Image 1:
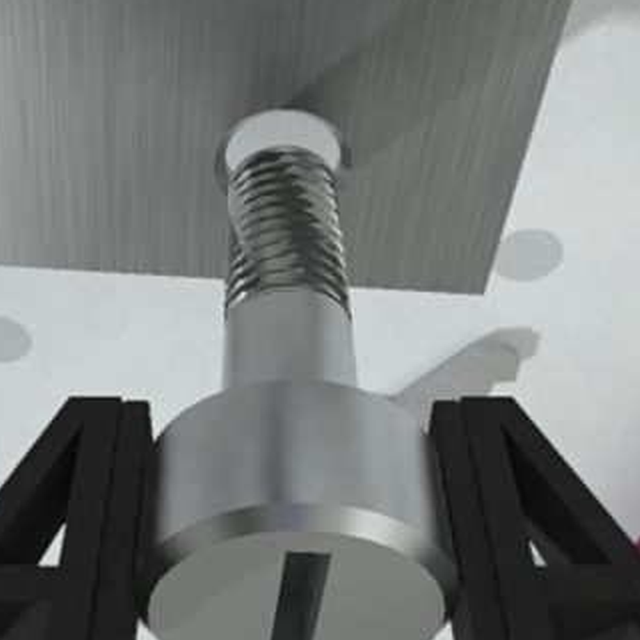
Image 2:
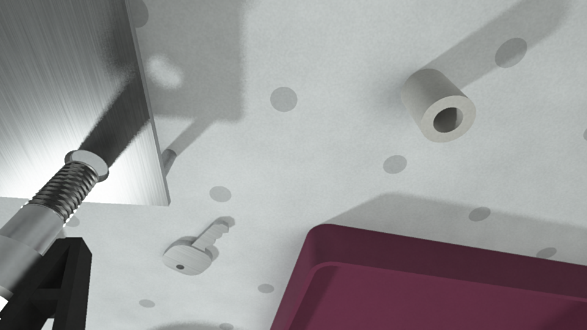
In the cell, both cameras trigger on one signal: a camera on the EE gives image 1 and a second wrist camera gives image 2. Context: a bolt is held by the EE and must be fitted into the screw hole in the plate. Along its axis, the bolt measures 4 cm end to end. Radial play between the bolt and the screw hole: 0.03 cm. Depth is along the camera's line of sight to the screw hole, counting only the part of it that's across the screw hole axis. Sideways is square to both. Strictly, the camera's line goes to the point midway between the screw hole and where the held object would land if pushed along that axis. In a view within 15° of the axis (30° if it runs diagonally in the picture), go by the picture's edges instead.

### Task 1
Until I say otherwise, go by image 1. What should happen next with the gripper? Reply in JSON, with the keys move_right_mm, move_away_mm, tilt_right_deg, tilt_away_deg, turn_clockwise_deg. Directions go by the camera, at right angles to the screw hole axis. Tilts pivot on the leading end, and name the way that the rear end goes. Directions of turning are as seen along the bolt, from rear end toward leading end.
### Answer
{"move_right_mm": 0.0, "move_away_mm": -0.1, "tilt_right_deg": 0, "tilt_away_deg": 0, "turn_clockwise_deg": 0}

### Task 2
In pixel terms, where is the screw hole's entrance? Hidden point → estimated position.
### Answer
(283, 166)

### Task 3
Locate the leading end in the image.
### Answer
(283, 187)

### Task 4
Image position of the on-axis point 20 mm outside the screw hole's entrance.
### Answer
(288, 326)

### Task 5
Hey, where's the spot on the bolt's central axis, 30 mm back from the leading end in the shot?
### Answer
(291, 470)

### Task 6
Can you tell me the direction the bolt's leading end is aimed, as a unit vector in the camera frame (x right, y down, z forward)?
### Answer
[0.00, -0.60, 0.80]

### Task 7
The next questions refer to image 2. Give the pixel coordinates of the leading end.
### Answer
(81, 173)

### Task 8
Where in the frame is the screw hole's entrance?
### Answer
(87, 167)

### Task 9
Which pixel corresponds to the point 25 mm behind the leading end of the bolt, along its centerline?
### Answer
(21, 241)

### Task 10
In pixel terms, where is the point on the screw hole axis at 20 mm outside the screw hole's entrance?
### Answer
(44, 215)

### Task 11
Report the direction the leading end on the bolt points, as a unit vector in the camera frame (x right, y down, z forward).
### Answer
[0.00, -0.60, 0.80]

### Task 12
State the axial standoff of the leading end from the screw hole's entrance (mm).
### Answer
3 mm

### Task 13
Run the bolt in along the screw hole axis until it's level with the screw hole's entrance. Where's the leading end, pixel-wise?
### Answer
(87, 167)

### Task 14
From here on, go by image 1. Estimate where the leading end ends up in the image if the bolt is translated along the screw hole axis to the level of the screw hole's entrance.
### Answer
(282, 167)
